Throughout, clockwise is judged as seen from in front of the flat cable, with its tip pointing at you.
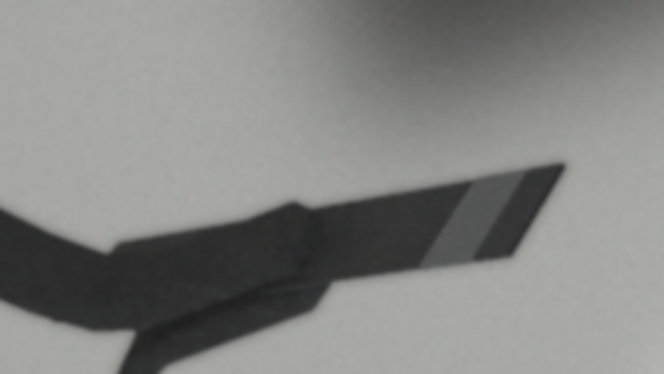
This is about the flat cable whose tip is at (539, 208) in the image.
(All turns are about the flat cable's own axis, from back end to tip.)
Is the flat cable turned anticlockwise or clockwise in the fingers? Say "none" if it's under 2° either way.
anticlockwise
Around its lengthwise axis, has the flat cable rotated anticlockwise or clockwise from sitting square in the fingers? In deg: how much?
4° anticlockwise
